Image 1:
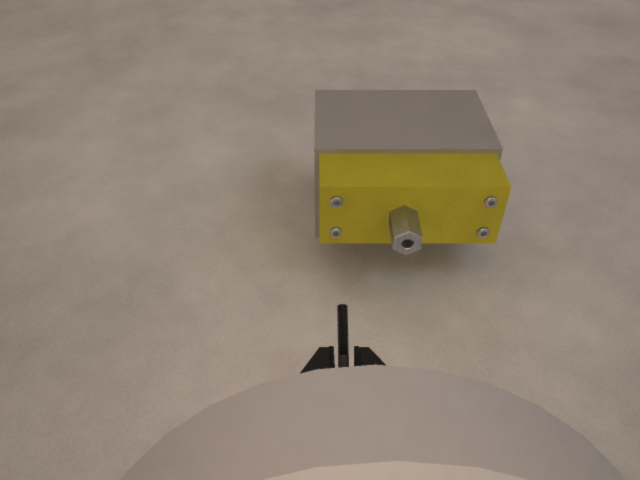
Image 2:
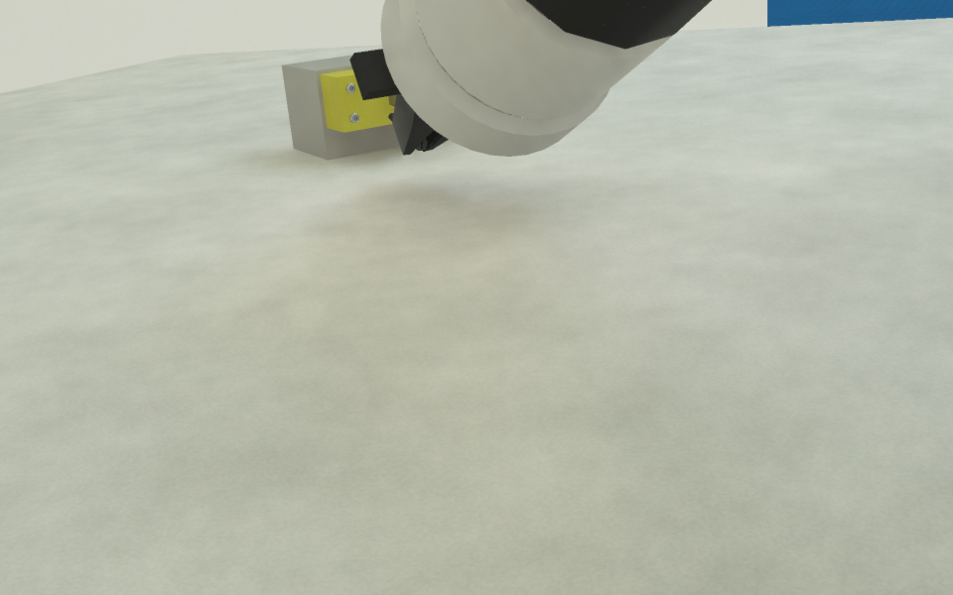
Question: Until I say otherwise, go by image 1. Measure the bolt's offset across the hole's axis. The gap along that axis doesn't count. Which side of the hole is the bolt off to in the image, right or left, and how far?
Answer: Left, 21 mm
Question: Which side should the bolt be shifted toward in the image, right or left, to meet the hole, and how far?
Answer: Right, 21 mm
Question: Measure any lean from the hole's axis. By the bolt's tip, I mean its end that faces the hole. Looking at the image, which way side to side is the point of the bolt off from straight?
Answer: Right
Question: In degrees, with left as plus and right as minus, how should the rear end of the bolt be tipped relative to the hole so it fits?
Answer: -3°
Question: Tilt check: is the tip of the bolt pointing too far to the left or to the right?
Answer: right
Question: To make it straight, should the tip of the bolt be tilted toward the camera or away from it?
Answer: The tip should be tilted 19° away from the camera.
